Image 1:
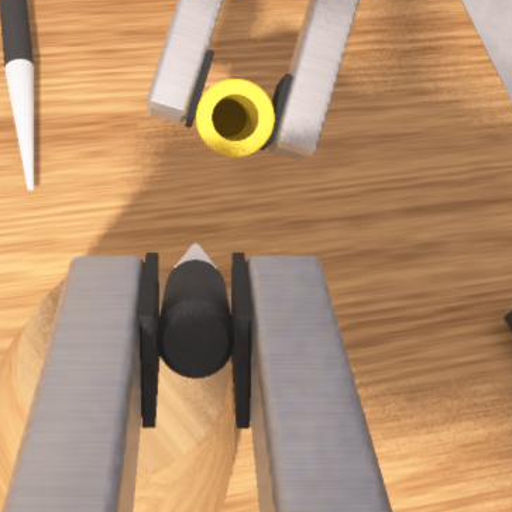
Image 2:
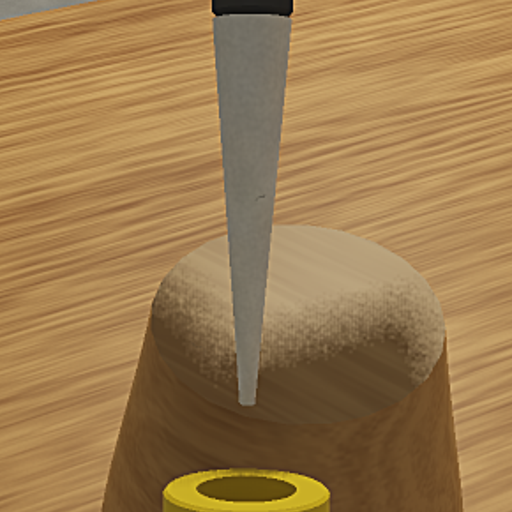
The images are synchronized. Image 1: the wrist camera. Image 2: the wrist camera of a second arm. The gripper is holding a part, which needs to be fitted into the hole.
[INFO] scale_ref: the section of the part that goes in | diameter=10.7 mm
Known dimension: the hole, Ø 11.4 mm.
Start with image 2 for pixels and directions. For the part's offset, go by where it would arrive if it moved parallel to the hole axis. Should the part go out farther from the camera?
No
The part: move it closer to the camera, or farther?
Closer
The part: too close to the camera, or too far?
Too far
